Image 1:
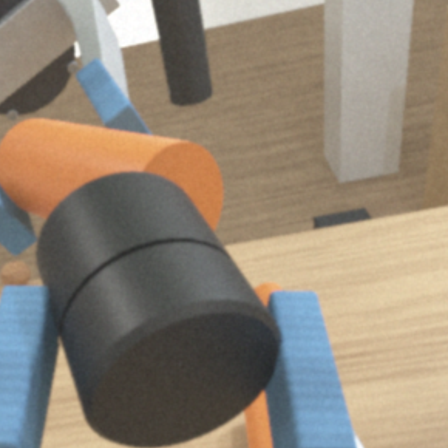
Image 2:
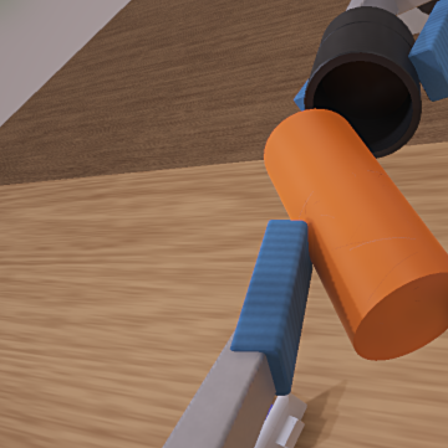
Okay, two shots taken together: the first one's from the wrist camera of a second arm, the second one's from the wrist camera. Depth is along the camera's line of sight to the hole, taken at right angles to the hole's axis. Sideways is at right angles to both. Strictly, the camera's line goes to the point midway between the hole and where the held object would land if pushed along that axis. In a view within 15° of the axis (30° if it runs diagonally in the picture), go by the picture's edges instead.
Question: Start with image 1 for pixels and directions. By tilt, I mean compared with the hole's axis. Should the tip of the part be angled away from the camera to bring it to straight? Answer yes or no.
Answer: yes
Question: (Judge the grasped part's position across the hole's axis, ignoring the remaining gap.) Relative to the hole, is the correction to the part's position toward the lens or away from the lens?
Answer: Toward the lens
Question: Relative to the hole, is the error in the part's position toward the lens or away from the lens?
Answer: Away from the lens
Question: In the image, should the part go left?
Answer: Yes
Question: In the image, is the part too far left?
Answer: No
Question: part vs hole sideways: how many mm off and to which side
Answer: 16.1 mm, right
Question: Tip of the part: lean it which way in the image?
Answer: Left
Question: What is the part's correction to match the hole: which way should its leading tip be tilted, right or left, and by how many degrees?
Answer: Left, 26 degrees
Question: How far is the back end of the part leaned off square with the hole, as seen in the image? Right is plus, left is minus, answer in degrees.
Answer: -26°
